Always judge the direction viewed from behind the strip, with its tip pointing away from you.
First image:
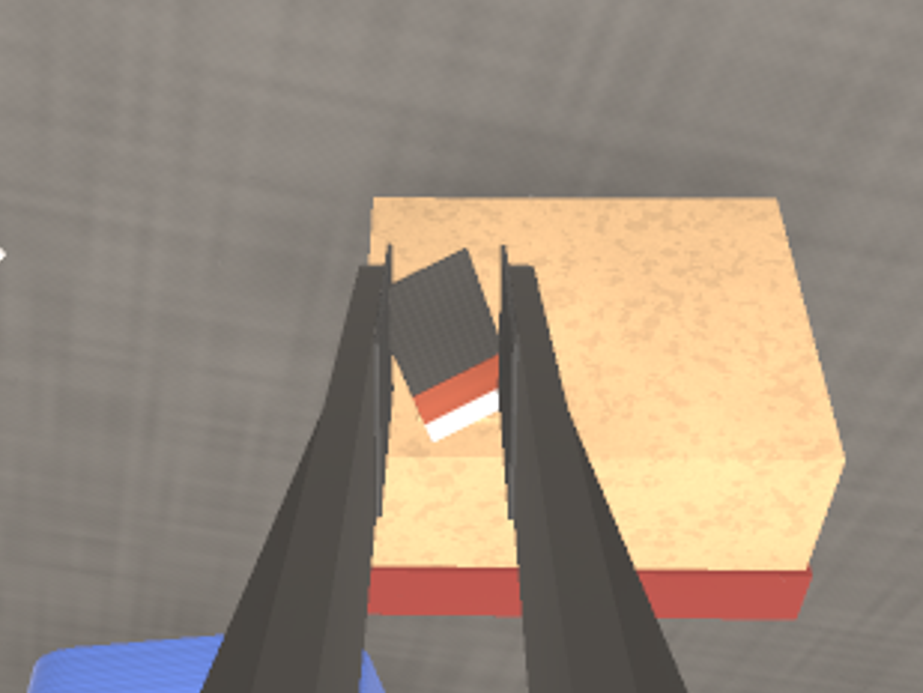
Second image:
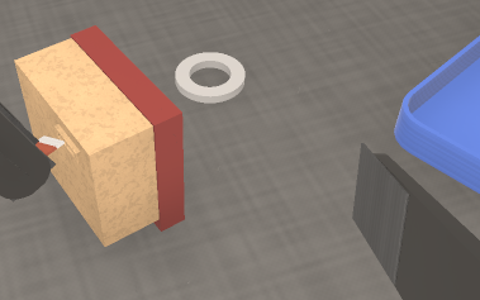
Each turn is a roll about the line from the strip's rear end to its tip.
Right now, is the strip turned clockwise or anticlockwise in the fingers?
anticlockwise

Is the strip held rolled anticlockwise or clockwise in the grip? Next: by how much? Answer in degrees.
anticlockwise, 22 degrees
